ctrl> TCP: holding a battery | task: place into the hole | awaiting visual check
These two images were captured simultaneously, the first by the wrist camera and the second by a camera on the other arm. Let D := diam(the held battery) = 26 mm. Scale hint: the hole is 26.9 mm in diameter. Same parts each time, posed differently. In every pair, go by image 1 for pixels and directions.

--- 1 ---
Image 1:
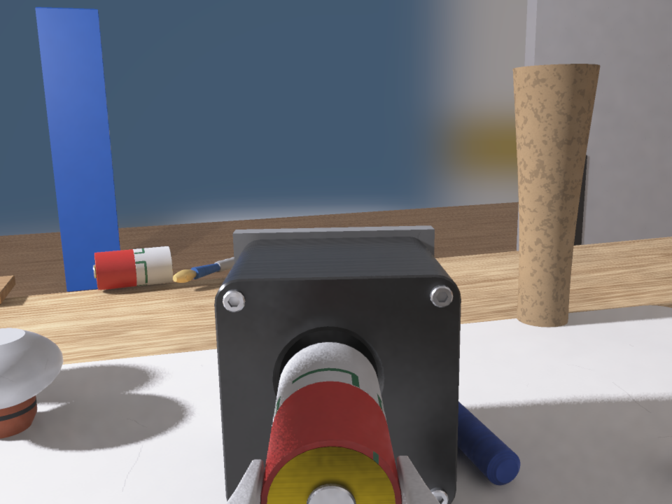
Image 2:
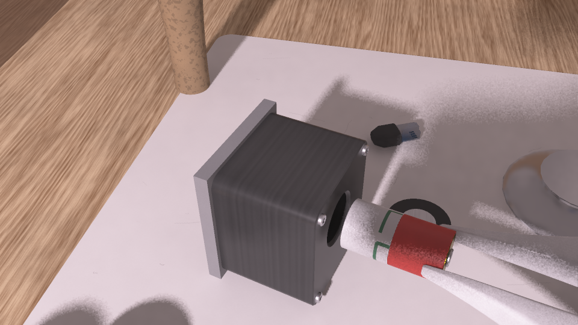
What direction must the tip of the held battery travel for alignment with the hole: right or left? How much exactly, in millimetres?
0.0 mm
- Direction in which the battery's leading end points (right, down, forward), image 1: [-0.02, -0.21, 0.98]
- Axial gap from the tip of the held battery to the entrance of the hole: 5.9 mm

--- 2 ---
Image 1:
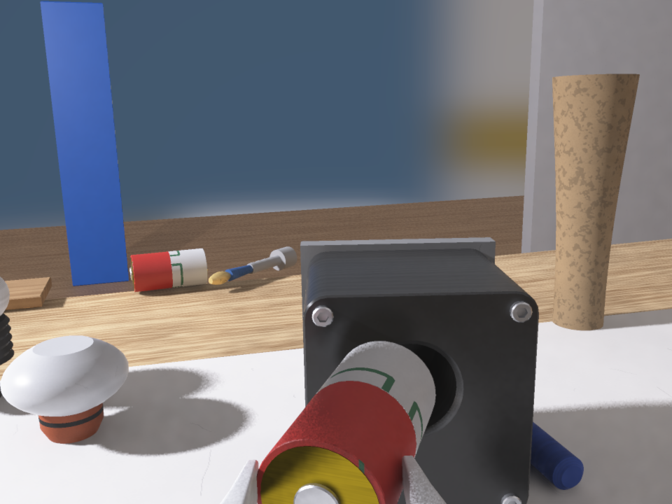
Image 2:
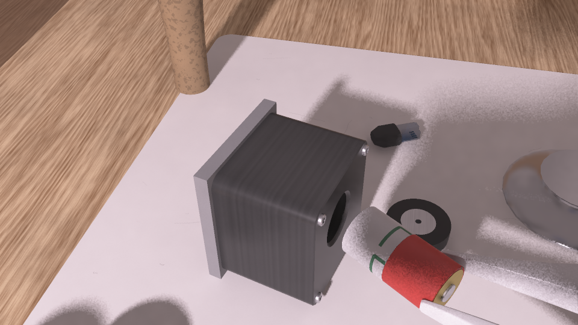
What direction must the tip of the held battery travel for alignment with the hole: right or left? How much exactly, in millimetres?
Right, 6.2 mm
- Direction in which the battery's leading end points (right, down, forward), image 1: [0.32, -0.22, 0.92]
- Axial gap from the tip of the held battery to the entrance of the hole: 13.9 mm

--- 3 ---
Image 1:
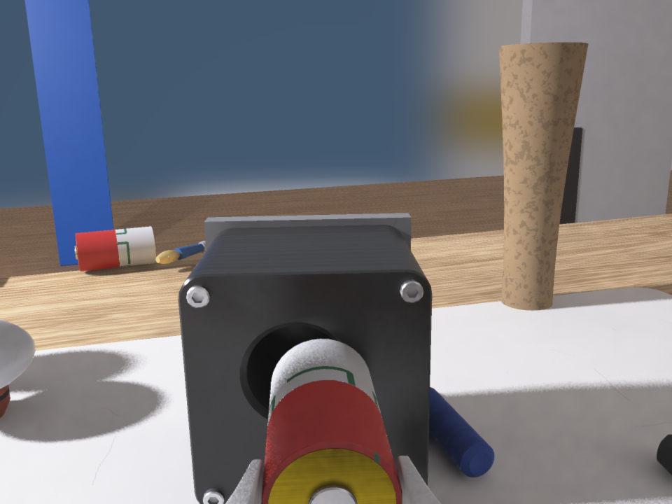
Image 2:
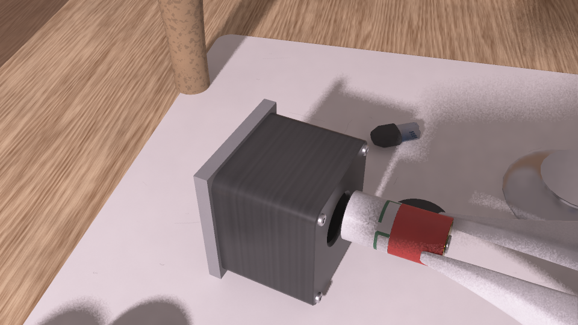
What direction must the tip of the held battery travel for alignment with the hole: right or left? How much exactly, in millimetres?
Left, 6.5 mm
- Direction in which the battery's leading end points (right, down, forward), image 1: [-0.06, -0.23, 0.97]
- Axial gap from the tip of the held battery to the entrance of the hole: 3.1 mm

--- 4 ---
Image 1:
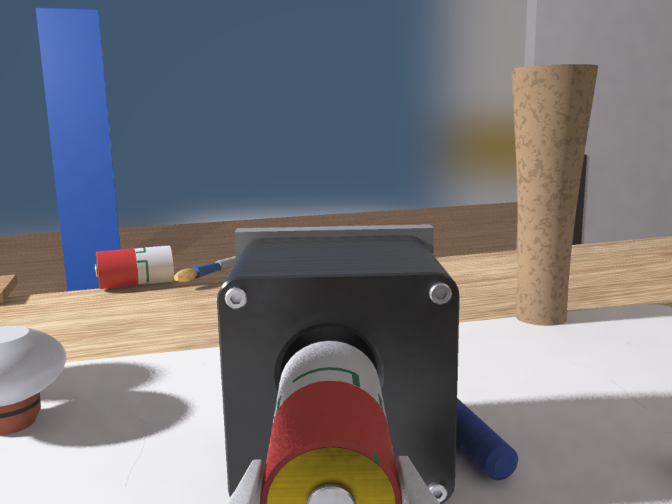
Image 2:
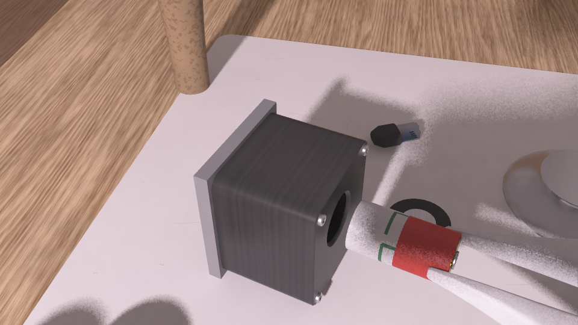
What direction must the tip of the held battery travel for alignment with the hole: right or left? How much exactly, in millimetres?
0.0 mm
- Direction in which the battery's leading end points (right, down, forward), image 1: [-0.02, -0.22, 0.98]
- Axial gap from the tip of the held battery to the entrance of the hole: 8.6 mm
